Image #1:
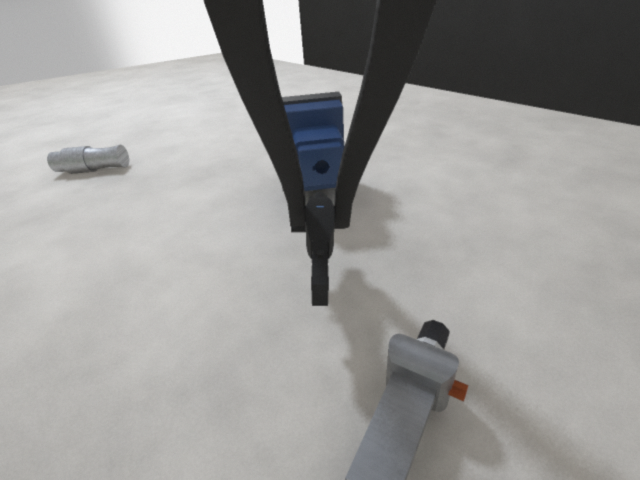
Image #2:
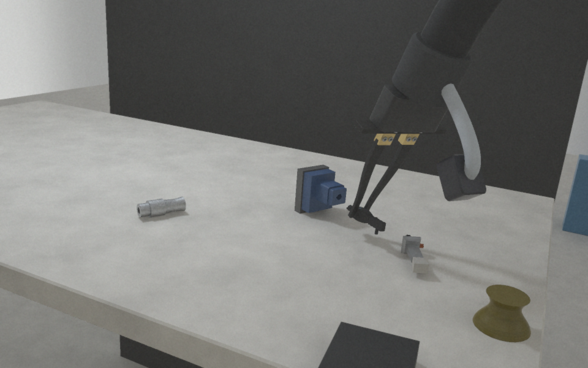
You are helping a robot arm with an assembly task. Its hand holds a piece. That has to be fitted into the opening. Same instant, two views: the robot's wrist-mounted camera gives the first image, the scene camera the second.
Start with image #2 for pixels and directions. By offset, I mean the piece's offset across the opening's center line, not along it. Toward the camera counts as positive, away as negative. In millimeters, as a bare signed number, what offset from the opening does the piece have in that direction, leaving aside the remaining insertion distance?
1.2

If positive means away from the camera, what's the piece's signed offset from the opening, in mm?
-1.2 mm

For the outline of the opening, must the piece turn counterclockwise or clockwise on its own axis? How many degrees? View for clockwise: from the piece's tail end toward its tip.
Counterclockwise, 4 deg

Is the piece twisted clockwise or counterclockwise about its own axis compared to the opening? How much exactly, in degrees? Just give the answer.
Clockwise, 4 deg

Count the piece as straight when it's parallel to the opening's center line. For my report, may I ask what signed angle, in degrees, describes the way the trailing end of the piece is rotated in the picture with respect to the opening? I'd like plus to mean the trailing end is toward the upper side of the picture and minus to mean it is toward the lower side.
-3°

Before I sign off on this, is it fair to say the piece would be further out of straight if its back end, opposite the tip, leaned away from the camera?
No

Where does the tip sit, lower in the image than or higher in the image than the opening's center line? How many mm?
Lower, 6.2 mm
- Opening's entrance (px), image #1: (322, 167)
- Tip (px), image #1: (319, 198)
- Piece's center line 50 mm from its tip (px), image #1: (319, 266)
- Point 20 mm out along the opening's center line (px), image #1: (326, 184)
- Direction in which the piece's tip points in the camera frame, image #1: [0.00, -0.58, 0.82]
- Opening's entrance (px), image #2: (339, 197)
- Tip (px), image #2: (349, 207)
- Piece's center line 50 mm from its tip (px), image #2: (375, 222)
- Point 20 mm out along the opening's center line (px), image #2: (350, 202)
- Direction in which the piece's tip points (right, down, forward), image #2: [-0.50, -0.30, 0.81]
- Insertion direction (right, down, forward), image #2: [-0.59, -0.30, 0.75]
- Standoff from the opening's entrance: 24.0 mm
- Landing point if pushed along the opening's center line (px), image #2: (336, 201)
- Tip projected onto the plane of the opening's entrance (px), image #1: (315, 176)

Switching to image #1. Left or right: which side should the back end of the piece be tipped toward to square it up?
Right

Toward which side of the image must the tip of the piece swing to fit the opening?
Left
